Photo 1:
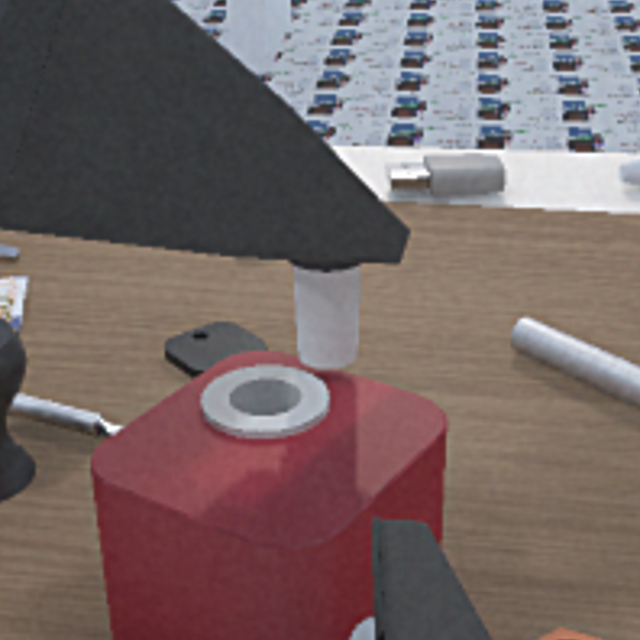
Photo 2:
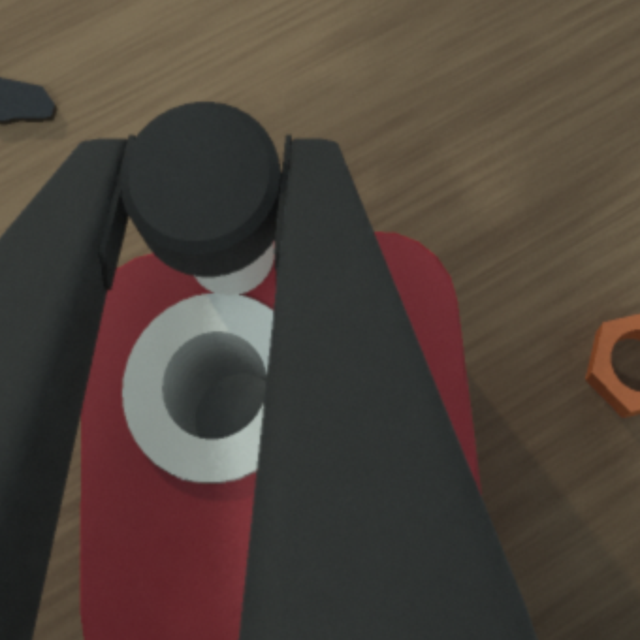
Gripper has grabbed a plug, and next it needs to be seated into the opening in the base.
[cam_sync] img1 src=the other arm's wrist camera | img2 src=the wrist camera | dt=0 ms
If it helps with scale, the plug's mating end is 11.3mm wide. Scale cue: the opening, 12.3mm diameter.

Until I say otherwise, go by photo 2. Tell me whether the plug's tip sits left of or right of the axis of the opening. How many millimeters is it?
1.4 mm right

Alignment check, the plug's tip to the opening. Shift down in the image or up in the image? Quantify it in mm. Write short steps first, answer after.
Tip at (231, 252), opening at (214, 384)
Gap along the axis ≈ 2.0 mm
Pushed straight in, it lands at (233, 256)
Its miss has a component of 127.9 px up in the image
Scale that way ≈ 8.44 px/mm
Offset = 127.9 / 8.44 = 15.2 mm
Final answer: 15.2 mm down
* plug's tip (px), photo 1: (327, 354)
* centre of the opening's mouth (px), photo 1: (265, 396)
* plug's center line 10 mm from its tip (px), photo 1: (327, 303)
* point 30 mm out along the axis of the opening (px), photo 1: (258, 231)
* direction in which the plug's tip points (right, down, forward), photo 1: [0.00, 0.86, 0.51]
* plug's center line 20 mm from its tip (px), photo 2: (211, 203)
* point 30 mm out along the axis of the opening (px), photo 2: (177, 332)
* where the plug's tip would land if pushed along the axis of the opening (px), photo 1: (328, 364)
